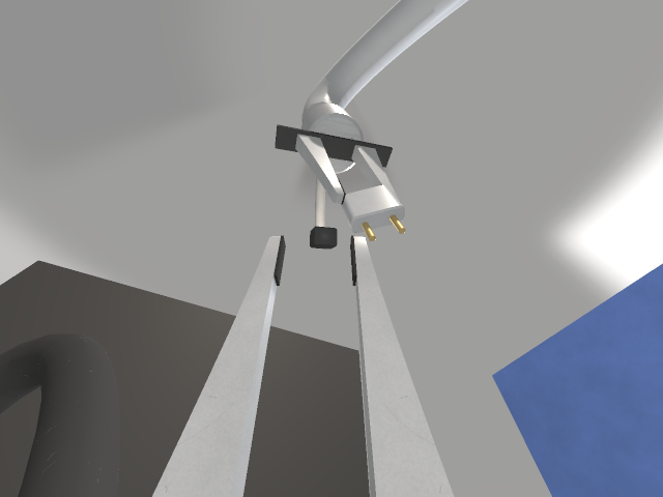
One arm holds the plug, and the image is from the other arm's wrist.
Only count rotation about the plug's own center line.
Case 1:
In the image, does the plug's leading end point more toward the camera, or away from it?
toward
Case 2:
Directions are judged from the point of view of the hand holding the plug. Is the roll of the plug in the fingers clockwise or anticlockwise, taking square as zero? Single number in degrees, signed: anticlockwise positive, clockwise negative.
-23
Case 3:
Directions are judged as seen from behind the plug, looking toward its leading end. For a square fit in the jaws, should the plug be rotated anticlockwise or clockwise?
anticlockwise
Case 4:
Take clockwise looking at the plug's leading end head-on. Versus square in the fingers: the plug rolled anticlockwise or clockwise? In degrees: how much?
23 degrees anticlockwise
